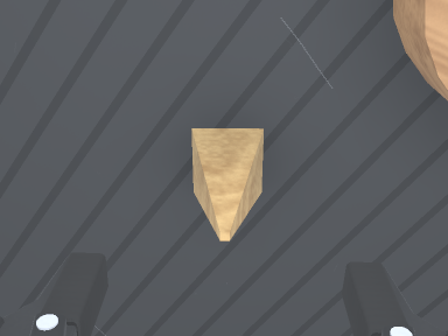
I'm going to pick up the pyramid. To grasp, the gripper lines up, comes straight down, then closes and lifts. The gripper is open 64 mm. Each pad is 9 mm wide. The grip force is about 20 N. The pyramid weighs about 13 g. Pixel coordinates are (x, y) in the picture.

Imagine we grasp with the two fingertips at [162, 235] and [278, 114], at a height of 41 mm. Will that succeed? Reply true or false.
false
